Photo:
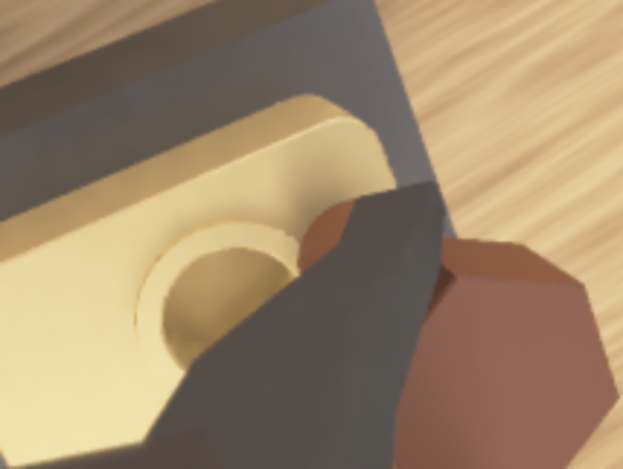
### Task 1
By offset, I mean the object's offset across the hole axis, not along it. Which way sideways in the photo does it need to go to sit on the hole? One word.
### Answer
left
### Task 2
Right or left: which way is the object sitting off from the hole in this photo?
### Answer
right
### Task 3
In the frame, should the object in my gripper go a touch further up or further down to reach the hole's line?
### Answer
down
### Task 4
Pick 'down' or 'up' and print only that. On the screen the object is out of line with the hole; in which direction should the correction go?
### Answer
down
